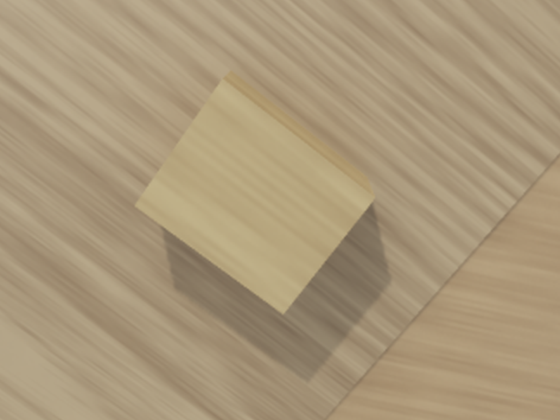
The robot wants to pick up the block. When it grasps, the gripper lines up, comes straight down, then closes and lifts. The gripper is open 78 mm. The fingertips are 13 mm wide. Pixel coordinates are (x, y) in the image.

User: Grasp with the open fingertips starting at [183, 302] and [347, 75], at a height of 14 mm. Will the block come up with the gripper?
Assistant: Yes.
